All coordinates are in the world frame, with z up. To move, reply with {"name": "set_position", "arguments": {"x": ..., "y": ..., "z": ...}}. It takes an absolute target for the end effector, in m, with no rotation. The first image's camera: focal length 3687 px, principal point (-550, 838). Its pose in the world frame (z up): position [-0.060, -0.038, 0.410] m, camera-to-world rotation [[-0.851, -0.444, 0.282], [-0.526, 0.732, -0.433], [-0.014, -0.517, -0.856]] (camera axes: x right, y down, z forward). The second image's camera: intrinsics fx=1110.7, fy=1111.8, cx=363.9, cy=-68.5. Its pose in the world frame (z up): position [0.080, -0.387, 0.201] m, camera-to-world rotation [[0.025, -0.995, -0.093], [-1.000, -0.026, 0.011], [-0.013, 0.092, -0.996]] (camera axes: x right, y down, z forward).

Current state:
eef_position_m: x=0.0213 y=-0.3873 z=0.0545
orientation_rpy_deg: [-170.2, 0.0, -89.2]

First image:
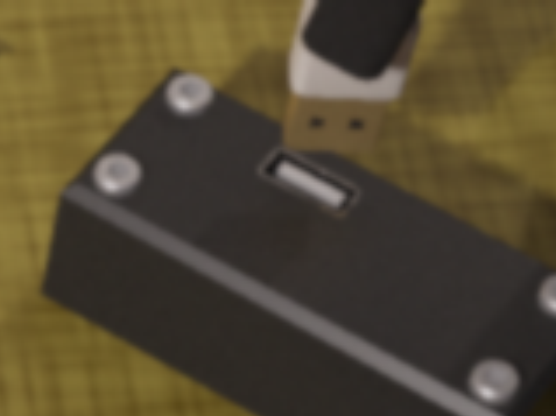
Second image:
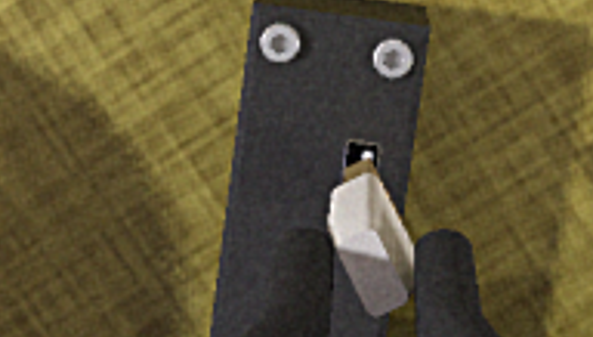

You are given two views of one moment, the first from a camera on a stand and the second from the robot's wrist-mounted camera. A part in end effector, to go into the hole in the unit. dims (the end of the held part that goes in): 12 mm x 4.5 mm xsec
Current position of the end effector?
x=0.0213 y=-0.3873 z=0.0545
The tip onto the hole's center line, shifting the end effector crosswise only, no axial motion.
{"name": "set_position", "arguments": {"x": 0.0216, "y": -0.3848, "z": 0.0545}}
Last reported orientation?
[-170.2, 0.0, -89.2]
